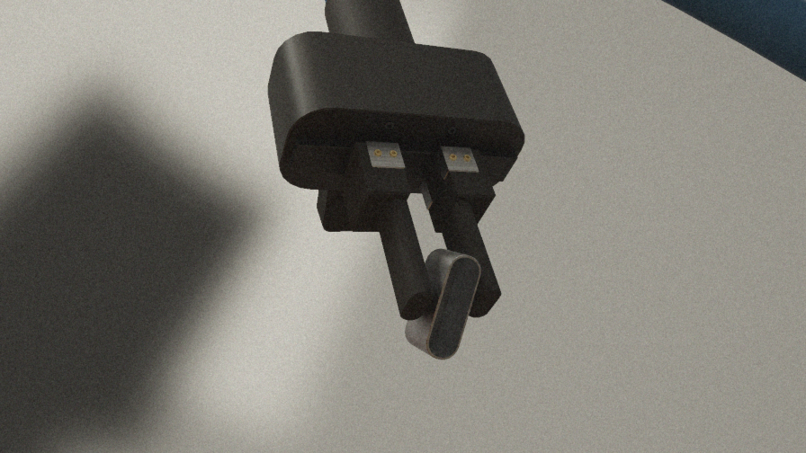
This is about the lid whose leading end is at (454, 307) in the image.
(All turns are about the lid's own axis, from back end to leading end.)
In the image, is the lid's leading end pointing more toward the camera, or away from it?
toward

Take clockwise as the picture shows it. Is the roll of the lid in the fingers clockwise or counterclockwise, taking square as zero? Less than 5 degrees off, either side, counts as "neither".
clockwise

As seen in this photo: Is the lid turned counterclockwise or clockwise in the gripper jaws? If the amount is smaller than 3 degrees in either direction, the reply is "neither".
clockwise

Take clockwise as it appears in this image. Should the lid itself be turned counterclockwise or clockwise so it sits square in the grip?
counterclockwise
